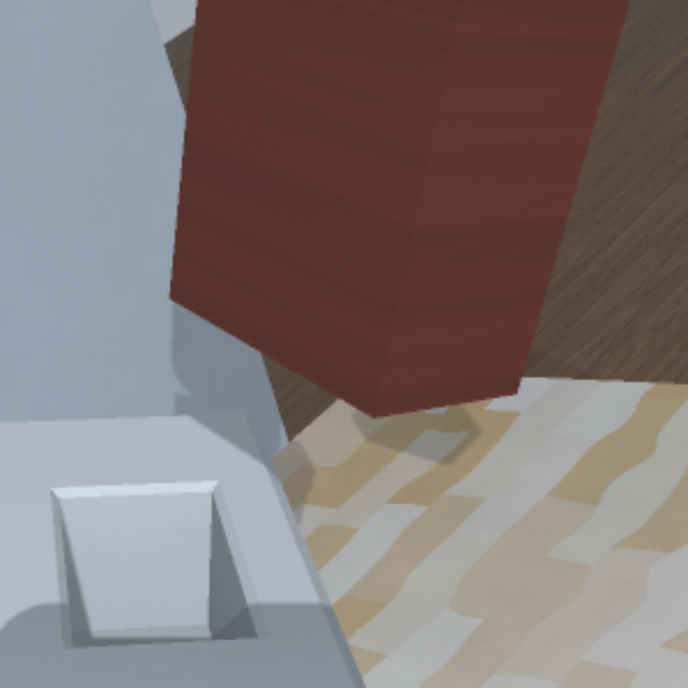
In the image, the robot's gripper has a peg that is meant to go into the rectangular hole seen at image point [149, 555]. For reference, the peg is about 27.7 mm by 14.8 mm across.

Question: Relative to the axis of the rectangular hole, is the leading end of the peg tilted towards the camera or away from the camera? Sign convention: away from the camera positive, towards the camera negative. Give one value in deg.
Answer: -0.9
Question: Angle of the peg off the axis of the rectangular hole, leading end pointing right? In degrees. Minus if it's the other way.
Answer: -5.2
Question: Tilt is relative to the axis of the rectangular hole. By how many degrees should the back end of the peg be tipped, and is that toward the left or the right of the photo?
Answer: 5.2°, toward the left.
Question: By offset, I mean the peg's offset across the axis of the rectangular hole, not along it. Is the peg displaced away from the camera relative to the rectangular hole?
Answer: Yes
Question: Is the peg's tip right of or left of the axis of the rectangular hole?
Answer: right
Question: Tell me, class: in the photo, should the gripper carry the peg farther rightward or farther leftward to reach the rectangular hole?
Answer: It should carry it farther leftward.
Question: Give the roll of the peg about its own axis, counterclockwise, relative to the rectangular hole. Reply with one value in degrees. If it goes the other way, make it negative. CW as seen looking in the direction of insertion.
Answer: 26.3
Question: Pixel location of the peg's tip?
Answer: [334, 344]
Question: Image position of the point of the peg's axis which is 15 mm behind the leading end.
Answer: [371, 139]
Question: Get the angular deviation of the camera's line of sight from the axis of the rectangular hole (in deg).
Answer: 62.0
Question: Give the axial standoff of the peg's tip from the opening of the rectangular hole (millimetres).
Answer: 18
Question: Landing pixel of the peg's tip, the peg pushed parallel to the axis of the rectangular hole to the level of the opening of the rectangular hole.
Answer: [315, 545]
